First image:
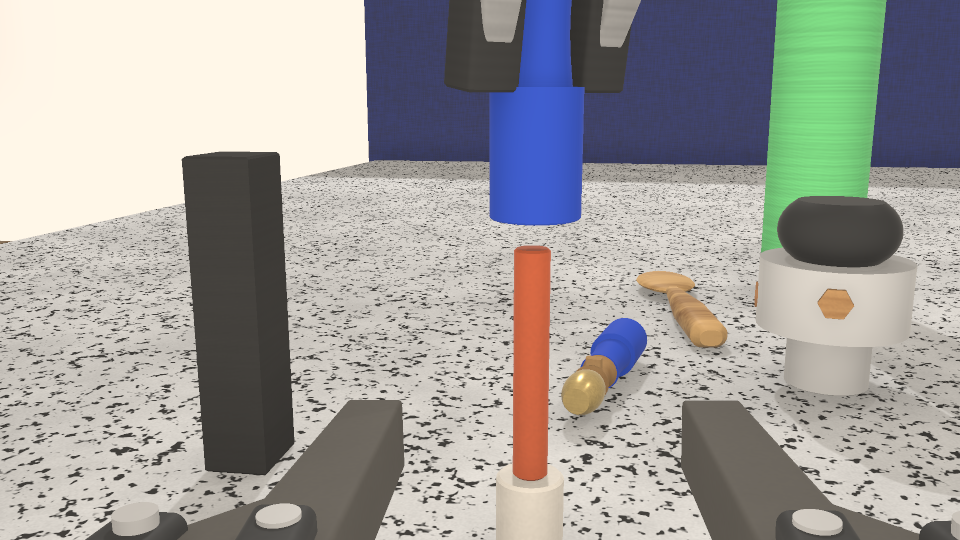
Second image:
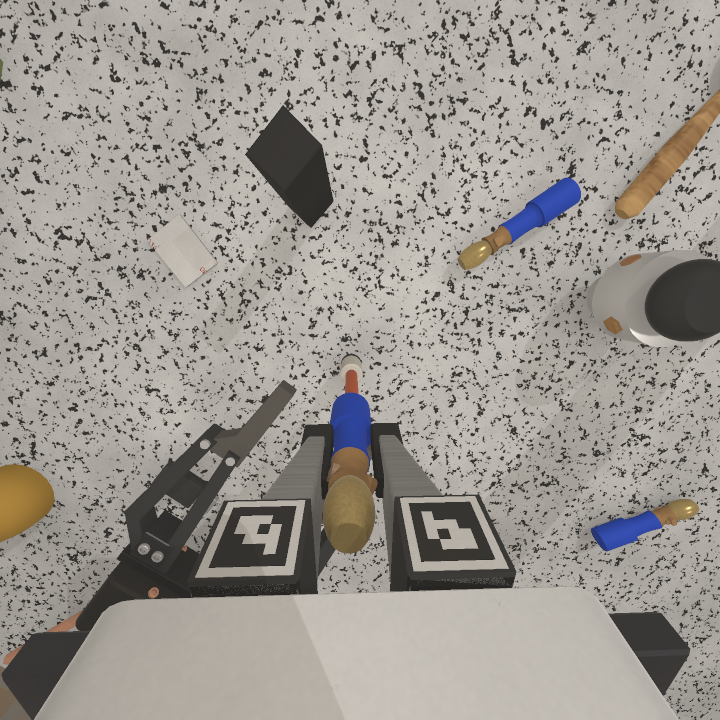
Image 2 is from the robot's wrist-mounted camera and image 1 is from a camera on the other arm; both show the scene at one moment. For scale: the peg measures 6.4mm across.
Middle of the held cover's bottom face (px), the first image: (535, 218)
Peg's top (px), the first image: (532, 248)
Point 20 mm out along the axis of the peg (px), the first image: (533, 131)
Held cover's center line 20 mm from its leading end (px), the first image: (536, 98)
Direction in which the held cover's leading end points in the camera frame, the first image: [0.00, 0.98, 0.22]
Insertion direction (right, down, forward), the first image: [0.00, 0.98, 0.20]
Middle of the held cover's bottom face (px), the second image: (350, 410)
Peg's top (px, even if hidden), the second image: (351, 402)
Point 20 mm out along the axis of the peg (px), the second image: (352, 421)
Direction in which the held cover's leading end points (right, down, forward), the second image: [-0.02, -0.25, 0.97]
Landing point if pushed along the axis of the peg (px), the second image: (350, 405)
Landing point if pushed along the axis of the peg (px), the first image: (534, 249)
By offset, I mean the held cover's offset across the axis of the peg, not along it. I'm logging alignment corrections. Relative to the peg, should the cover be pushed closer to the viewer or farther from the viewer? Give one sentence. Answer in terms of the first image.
It should be pushed farther from the viewer.
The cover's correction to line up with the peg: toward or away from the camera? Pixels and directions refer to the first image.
Away
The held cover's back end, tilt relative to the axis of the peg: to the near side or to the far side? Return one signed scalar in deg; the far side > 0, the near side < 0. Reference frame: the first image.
-1
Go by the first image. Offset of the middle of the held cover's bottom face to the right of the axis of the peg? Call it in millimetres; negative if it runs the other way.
0.4
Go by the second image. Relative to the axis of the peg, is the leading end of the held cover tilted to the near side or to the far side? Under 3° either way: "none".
none
